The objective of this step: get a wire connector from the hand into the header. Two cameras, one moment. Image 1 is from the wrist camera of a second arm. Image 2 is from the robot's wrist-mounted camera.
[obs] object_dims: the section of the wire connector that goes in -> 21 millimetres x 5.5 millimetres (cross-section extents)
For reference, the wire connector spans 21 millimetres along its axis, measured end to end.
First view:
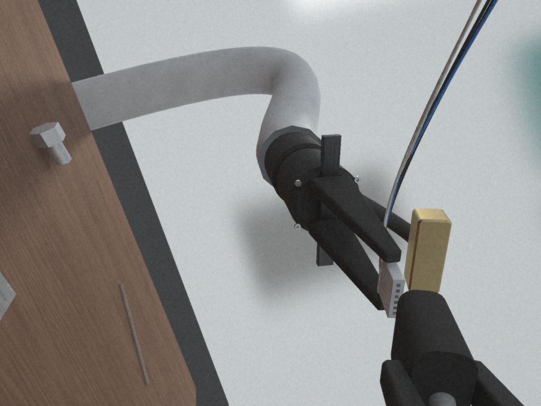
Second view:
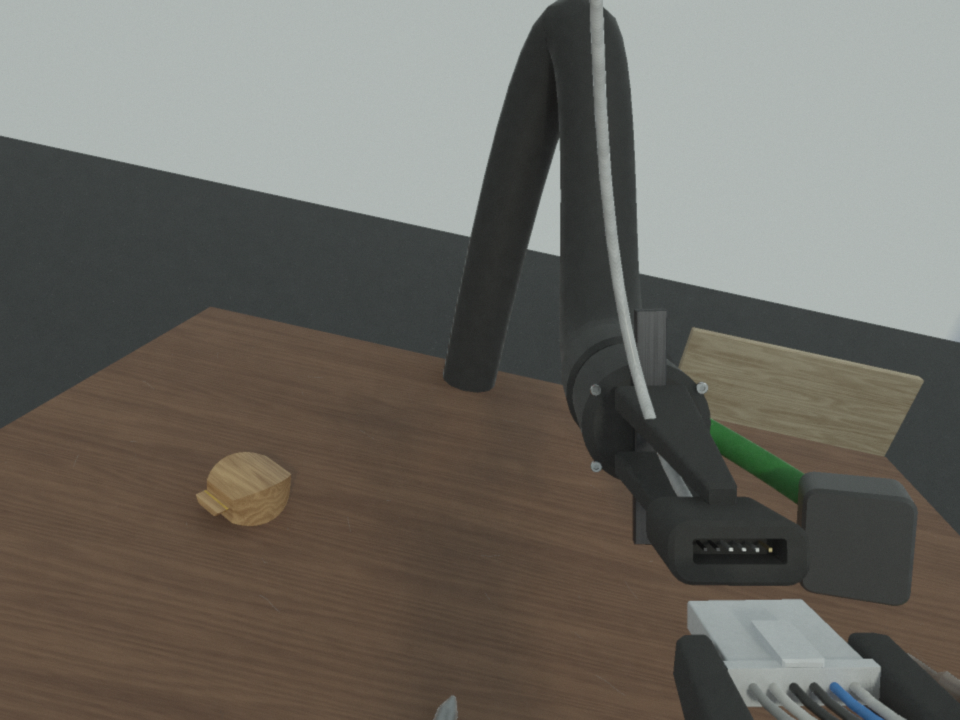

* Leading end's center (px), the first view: (396, 299)
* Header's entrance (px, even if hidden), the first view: (419, 329)
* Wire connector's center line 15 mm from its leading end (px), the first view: (388, 279)
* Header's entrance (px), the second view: (739, 551)
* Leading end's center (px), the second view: (744, 613)
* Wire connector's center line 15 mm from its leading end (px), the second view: (783, 662)
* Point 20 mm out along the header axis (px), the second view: (773, 580)
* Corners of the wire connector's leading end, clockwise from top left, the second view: (687, 600), (802, 598), (801, 627), (686, 628)
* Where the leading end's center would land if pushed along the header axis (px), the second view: (696, 559)
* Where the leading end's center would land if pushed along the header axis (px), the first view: (409, 352)

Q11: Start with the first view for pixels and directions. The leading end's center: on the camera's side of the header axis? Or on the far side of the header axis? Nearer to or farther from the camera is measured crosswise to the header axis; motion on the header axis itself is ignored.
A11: Far side

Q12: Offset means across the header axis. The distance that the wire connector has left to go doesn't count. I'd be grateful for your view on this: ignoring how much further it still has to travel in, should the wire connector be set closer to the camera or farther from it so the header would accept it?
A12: closer

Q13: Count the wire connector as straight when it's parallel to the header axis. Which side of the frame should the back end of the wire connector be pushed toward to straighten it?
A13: Right

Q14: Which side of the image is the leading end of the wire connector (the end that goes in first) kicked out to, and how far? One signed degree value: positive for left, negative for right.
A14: -5°

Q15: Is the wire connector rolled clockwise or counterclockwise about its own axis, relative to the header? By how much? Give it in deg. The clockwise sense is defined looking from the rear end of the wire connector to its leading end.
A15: 0 degrees

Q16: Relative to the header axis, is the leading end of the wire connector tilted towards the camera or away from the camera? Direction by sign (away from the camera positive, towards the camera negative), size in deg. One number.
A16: 6

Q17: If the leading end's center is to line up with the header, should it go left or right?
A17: Right

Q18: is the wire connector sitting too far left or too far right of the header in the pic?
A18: too far left

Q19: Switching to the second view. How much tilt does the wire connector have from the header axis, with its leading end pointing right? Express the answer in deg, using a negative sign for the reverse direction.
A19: -4
